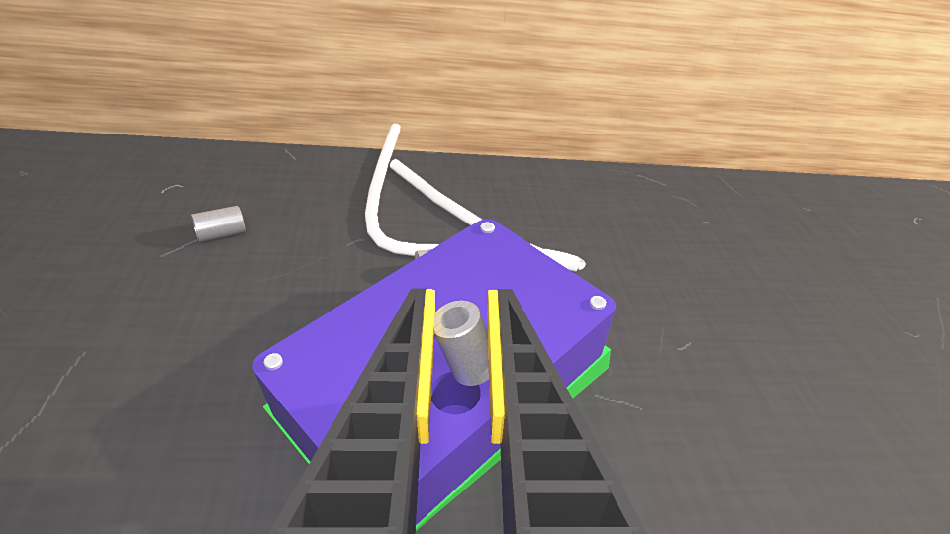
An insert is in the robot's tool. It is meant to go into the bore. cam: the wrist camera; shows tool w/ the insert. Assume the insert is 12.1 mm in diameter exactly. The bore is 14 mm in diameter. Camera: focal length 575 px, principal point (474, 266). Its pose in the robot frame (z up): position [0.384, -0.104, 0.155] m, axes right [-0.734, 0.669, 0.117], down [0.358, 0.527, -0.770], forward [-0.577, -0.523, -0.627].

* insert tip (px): (474, 366)
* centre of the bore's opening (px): (455, 392)
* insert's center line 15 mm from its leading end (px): (459, 327)
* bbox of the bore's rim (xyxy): [430, 371, 480, 414]
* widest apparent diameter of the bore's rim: 50 px
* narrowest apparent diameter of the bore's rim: 43 px
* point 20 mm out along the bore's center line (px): (455, 348)
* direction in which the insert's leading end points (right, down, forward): [0.25, 0.73, 0.64]
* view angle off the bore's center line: 33°
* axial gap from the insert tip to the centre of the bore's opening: 14.4 mm
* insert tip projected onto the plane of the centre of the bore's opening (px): (473, 397)

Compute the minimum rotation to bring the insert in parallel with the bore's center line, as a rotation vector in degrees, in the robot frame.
[-13, -10, 2]

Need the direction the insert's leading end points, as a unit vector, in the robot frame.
[-0.29, 0.22, -0.93]

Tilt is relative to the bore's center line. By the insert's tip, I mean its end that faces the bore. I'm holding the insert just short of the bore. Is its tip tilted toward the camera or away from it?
Toward the camera.

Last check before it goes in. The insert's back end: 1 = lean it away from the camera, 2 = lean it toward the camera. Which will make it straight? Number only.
2

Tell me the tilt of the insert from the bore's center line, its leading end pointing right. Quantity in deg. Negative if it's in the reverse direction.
16

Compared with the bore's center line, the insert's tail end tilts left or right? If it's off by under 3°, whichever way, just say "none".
left

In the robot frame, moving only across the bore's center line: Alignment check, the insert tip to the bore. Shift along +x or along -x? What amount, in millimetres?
+x, 2.7 mm

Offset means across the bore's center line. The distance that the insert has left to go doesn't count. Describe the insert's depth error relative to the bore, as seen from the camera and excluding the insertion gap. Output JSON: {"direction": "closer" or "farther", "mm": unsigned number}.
{"direction": "closer", "mm": 1.5}

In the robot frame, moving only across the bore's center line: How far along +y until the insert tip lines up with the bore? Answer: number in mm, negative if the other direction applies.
-4.5

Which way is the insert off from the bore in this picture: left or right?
right

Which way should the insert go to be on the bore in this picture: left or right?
left

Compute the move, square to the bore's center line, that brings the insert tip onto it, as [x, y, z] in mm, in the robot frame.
[2.7, -4.5, -0.3]
